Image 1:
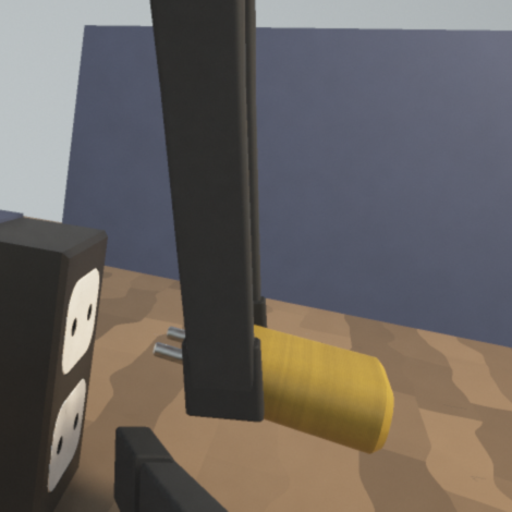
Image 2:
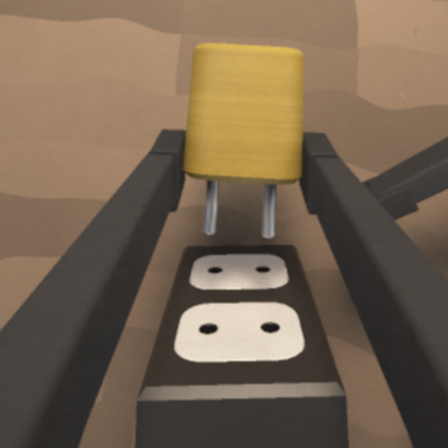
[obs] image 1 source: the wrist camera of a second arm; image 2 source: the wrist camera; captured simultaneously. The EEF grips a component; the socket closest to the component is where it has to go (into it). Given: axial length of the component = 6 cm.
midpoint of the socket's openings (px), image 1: (82, 319)
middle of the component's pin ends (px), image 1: (161, 340)
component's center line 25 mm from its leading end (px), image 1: (245, 364)
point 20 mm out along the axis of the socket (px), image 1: (143, 332)
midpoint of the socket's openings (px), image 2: (239, 328)
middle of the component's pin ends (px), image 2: (238, 234)
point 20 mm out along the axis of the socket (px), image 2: (238, 255)
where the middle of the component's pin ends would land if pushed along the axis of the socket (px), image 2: (239, 326)
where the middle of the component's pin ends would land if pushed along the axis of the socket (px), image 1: (81, 322)

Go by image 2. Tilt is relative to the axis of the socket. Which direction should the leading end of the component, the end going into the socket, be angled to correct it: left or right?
right

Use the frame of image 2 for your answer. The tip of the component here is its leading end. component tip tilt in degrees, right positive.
-4

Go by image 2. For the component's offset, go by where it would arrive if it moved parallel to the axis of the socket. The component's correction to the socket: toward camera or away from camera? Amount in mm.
Toward camera, 1.0 mm.

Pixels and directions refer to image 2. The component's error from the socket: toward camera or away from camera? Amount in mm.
Away from camera, 1.0 mm.

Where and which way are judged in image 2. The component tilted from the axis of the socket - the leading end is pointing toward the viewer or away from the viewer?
toward

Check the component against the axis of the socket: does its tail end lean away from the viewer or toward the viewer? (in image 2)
away
